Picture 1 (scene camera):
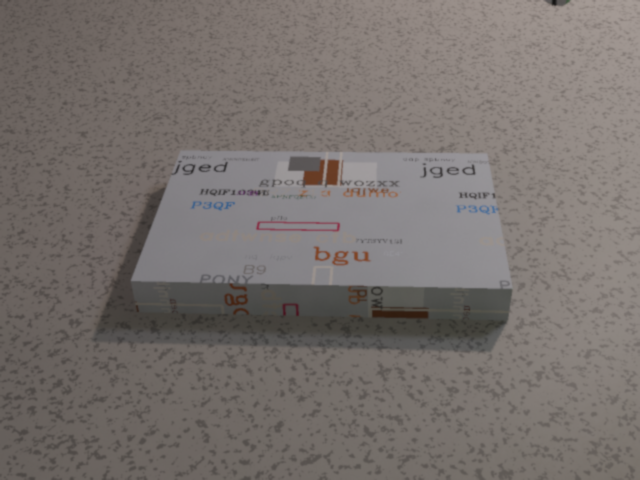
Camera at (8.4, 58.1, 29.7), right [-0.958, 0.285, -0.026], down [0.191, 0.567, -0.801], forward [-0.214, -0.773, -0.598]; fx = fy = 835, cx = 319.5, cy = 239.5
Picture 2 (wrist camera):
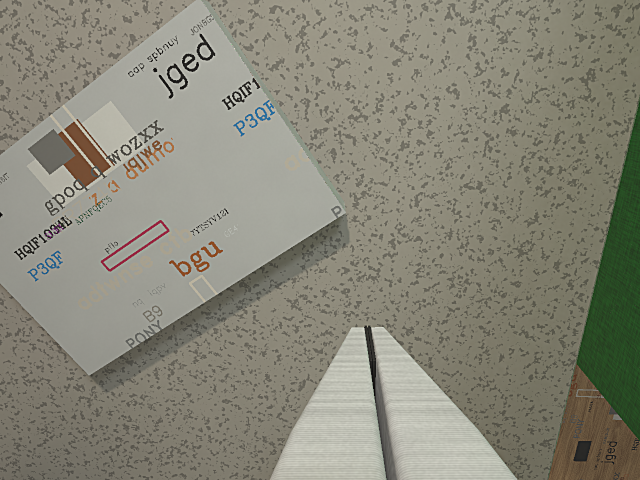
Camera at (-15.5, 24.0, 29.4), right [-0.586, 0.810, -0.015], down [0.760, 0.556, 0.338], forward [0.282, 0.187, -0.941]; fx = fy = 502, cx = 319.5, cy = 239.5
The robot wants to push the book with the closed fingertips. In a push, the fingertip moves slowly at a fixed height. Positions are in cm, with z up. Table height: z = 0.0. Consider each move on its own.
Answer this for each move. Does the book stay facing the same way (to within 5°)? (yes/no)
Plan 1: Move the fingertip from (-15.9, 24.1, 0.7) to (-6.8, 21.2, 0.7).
yes
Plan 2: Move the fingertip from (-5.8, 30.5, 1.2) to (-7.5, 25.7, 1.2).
no
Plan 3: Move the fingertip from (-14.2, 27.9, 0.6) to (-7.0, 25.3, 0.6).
no
